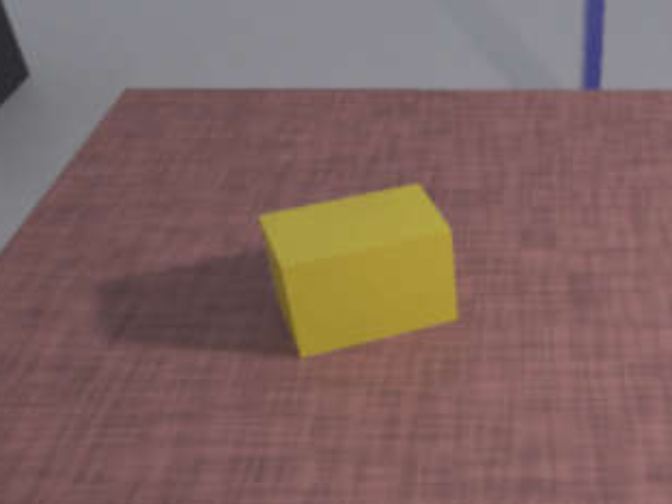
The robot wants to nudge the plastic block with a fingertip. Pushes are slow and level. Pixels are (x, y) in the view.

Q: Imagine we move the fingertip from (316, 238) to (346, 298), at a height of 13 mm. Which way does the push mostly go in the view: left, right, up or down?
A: down

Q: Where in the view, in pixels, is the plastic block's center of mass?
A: (361, 269)

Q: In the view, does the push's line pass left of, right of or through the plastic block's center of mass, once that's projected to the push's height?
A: Left of it

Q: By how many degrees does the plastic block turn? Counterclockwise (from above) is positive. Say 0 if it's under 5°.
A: 32
